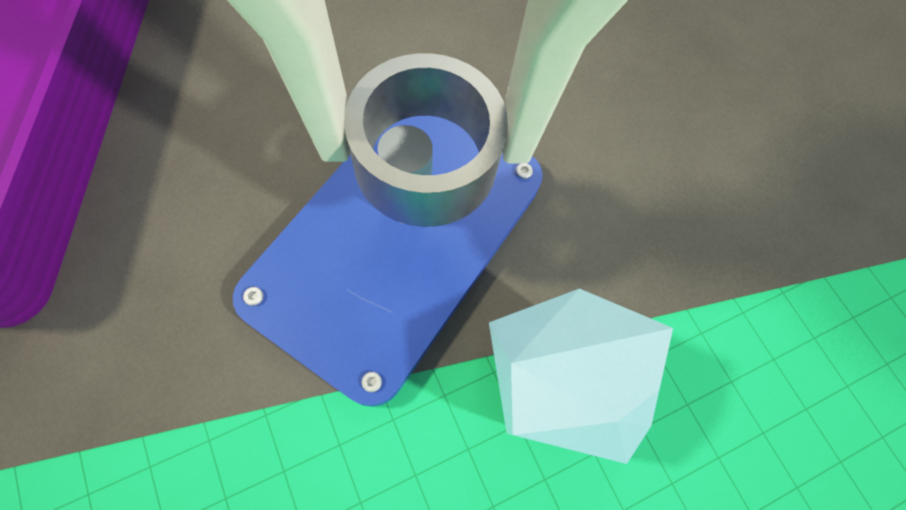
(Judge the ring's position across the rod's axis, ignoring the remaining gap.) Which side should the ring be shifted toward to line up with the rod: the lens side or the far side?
the far side
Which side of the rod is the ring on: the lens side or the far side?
the lens side
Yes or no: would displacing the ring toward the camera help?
No
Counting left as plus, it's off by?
-4 mm
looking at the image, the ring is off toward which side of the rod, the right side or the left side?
the right side
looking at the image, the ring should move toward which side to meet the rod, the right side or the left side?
the left side
